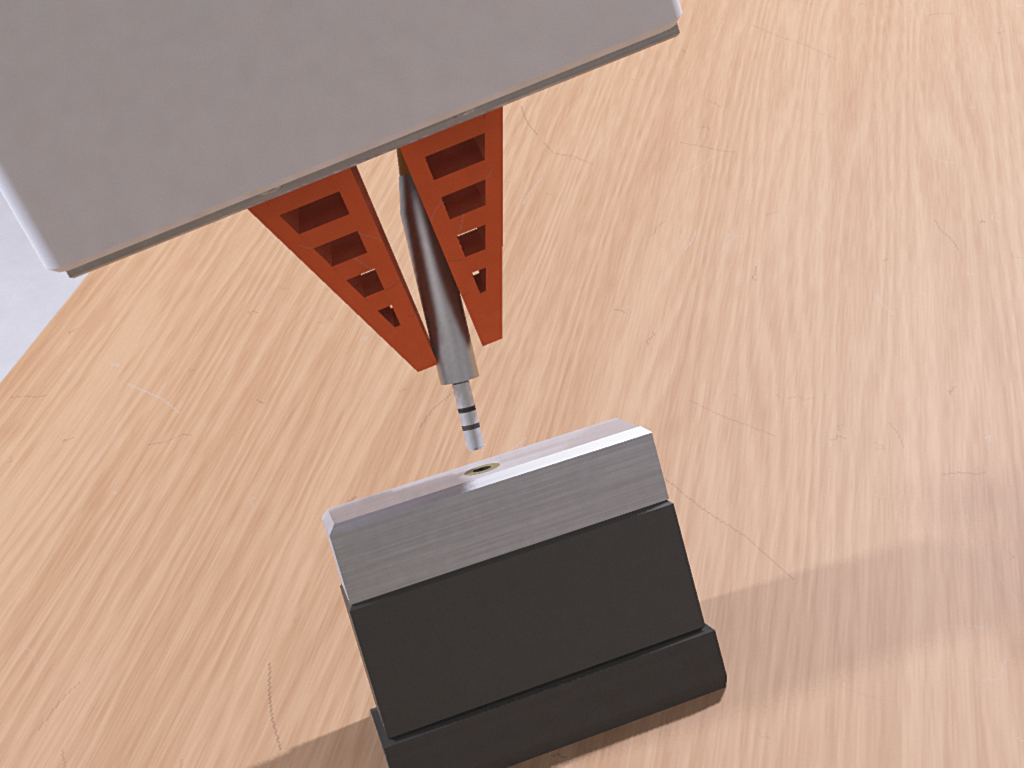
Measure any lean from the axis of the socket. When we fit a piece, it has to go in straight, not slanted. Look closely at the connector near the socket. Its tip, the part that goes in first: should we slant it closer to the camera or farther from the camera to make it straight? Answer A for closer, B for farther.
B

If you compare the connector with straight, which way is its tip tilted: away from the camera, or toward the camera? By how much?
Toward the camera, 2.2 degrees

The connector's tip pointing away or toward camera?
toward

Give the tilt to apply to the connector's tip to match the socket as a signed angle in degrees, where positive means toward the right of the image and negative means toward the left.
+2.5°

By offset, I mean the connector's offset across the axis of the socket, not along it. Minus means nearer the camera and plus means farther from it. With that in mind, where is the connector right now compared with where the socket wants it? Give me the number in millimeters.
+2 mm
